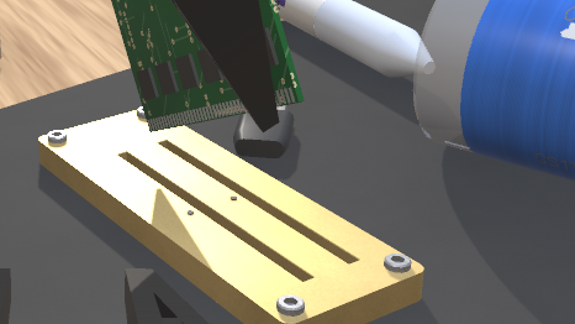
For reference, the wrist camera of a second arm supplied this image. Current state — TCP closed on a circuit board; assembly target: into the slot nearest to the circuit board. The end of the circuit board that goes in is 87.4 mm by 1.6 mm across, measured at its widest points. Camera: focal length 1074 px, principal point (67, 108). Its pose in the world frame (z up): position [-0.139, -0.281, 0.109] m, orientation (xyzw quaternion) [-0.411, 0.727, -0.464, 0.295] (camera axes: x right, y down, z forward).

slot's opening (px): (204, 208)
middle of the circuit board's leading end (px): (216, 118)
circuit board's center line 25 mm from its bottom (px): (190, 31)
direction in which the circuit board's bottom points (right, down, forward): [0.28, 0.96, 0.00]
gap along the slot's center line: 2.90 cm
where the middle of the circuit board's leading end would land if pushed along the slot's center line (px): (215, 212)
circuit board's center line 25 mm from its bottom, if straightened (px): (217, 32)
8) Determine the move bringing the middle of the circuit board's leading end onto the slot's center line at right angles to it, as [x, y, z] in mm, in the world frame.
[3.7, 1.4, 0.0]
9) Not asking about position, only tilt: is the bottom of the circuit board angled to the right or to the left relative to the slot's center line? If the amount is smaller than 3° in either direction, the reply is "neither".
right
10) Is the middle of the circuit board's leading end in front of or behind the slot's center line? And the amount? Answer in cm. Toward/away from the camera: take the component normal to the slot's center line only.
in front, 0.21 cm
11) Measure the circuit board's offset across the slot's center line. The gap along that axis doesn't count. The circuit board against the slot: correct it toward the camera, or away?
away
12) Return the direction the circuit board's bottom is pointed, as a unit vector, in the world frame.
[-0.45, -0.02, -0.89]
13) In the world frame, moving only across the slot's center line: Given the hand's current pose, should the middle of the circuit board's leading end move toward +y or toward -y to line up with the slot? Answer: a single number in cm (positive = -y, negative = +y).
-0.14
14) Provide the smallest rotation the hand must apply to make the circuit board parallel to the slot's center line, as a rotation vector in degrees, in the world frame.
[1, -27, 0]
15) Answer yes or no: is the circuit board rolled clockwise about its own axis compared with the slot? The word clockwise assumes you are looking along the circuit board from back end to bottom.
yes
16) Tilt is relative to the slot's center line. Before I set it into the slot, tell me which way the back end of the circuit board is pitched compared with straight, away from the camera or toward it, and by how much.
Away from the camera by 21°
